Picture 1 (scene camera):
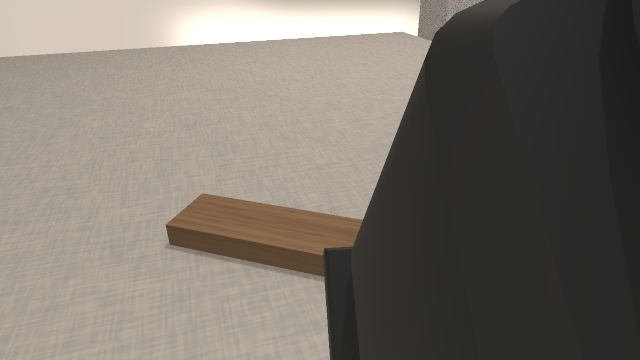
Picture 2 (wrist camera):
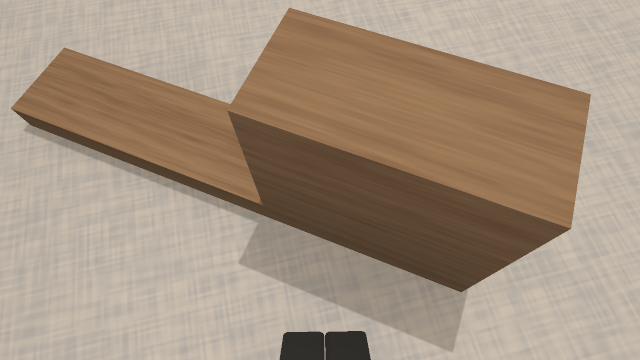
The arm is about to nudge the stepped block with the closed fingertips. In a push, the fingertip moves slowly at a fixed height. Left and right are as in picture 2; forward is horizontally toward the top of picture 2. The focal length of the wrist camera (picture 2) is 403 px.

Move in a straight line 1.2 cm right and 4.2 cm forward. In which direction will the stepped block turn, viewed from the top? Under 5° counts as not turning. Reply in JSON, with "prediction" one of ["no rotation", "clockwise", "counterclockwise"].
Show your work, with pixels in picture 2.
The push goes from [324, 345] to [361, 195].
In picture 2, it goes mostly up.
The center of mass is at [328, 159]. Projected to the push's height, it's at [327, 179].
The push's line passes right of the center of mass.
Pushing up, right of the center of mass, turns it counterclockwise.
Answer: {"prediction": "counterclockwise"}
